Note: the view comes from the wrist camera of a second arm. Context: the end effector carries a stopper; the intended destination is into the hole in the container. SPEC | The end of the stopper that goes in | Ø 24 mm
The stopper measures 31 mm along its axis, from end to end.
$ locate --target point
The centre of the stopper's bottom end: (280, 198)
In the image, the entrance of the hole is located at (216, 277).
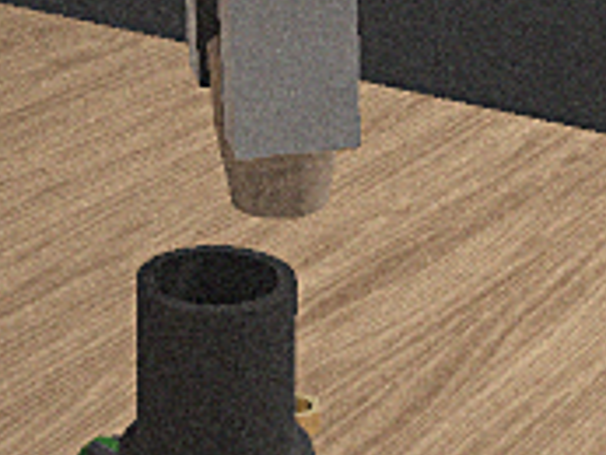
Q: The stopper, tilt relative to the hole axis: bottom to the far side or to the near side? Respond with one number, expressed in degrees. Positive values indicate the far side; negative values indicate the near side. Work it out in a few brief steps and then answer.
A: If it were straight, the stopper would be seen about 68° from end-on
It's seen about 66° from end-on
Its top leans 68 - 66 = 2° to the near side, so its bottom points to the far side
Final answer: 2
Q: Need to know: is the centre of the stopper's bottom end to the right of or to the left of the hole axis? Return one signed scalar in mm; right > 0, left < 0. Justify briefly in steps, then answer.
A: Bottom at (280, 198), hole at (216, 277)
Gap along the axis ≈ 14.9 mm
Pushed straight in, it lands at (279, 272)
Its miss has a component of 63.1 px right
Scale that way ≈ 5.23 px/mm
Offset = 63.1 / 5.23 = 12.1 mm
Final answer: 12.1
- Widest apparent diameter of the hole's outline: 126 px
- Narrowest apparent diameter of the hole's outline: 53 px
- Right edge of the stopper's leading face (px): (329, 197)
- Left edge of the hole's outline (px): (153, 276)
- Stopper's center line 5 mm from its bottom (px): (279, 174)
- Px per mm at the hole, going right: 5.2
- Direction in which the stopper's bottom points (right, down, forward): [0.05, 0.97, 0.24]
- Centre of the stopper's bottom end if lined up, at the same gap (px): (216, 204)
